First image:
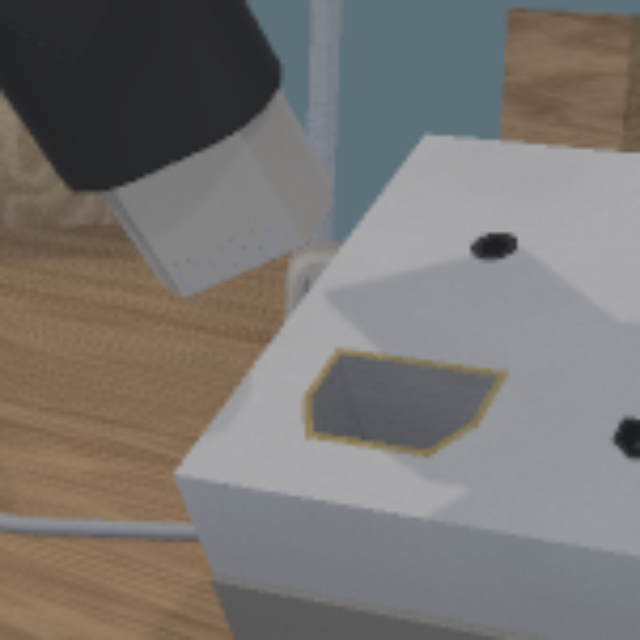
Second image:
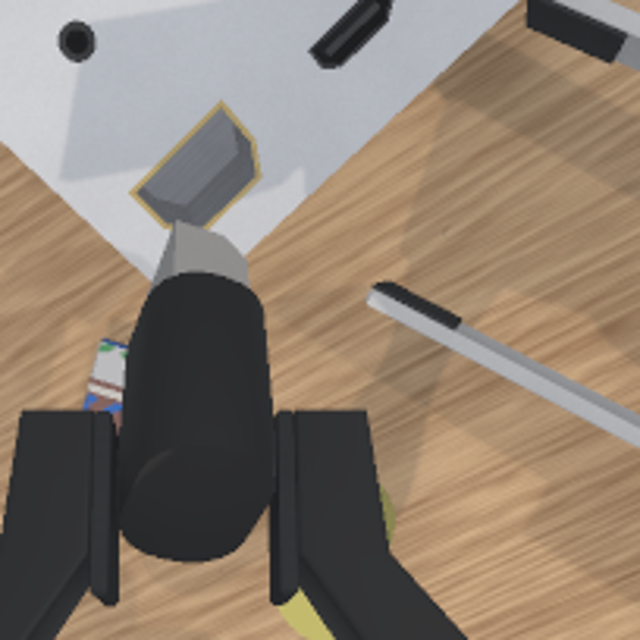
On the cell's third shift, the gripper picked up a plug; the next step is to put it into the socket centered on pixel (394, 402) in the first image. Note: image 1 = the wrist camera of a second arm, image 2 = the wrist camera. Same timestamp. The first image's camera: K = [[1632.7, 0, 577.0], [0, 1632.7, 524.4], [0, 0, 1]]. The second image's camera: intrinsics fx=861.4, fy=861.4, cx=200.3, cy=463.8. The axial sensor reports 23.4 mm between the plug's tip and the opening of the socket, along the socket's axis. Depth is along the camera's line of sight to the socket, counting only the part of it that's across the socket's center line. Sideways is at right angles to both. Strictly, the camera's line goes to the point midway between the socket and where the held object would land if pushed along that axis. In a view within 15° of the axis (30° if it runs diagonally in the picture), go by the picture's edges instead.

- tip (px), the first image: [247, 244]
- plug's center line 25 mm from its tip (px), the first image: [122, 40]
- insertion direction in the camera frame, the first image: [0.12, 0.70, 0.70]
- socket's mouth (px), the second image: [202, 178]
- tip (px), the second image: [194, 282]
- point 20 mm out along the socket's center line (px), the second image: [226, 215]
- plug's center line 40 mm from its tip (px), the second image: [194, 455]
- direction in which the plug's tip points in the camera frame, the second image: [-0.01, -0.73, 0.68]
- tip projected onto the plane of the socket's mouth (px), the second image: [170, 232]
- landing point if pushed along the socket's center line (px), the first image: [299, 406]

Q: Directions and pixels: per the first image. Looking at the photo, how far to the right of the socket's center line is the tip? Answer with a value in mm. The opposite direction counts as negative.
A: -10.8

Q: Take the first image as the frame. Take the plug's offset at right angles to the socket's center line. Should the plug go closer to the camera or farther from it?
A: Closer

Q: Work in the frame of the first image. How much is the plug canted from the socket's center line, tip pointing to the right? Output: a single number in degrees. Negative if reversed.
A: 13.2

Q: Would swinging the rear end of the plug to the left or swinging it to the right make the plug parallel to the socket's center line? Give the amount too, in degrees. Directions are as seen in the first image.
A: right, 13.2°

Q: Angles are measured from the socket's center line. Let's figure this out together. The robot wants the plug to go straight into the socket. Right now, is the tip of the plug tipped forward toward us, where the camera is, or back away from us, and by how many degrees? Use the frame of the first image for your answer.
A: Forward toward us, 8.2 degrees.

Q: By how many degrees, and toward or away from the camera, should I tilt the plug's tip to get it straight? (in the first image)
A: 8.2 degrees, away from the camera.

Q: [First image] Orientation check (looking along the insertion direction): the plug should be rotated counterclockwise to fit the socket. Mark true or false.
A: False

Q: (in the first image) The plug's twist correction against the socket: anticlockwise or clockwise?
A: The twist correction is clockwise.

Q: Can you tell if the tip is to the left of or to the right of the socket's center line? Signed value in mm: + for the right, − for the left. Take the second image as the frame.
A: -9.9

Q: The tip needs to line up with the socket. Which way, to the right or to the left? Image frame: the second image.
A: right
